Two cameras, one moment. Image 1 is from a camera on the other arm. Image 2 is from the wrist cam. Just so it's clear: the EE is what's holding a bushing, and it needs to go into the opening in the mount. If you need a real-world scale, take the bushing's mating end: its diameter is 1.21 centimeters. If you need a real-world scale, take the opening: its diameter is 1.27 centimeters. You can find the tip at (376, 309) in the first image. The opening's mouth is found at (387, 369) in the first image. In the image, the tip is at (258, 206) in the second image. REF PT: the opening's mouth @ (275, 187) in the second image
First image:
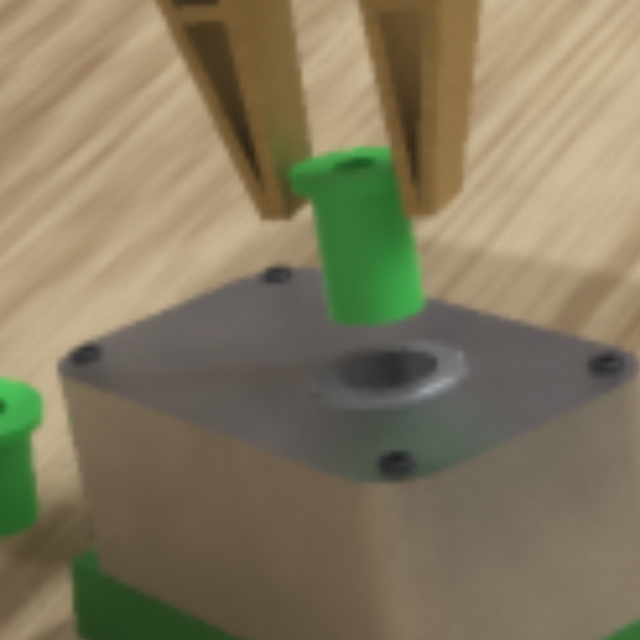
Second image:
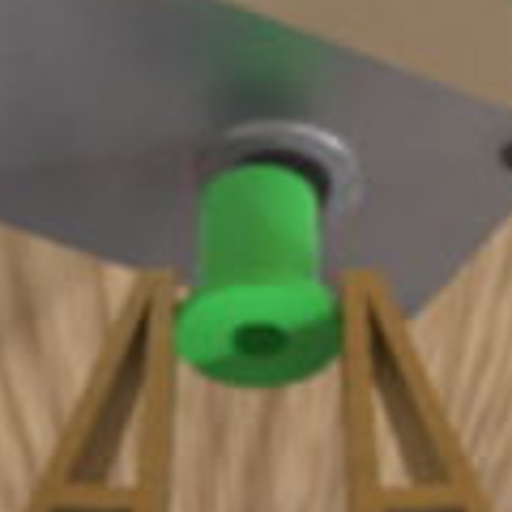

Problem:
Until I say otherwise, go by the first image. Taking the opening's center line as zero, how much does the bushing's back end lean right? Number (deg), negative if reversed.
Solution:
2
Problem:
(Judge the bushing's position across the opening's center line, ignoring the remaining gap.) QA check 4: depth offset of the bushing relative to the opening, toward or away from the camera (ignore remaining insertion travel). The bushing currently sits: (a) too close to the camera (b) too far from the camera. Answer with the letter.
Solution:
b
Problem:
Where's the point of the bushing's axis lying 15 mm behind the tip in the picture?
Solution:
(359, 193)
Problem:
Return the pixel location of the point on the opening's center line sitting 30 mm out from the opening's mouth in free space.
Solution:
(345, 139)
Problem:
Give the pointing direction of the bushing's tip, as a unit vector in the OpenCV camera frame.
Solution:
[0.17, 0.97, 0.20]
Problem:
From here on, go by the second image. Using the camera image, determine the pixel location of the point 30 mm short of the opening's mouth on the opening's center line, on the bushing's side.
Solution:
(277, 405)
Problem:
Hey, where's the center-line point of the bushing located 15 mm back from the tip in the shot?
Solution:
(258, 310)
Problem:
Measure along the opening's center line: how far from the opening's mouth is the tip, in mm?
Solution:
6.5 mm
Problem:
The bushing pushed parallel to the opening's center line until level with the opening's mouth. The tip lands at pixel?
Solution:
(258, 164)
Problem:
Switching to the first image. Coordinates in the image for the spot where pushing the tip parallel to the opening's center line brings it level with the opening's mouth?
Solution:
(385, 357)
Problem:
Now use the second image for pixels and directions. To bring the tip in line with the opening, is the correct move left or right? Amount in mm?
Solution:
Right, 1.9 mm
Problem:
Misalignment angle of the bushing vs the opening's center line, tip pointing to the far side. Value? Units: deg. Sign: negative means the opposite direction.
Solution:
3
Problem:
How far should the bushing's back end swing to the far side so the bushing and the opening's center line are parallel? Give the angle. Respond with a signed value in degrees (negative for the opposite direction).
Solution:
3
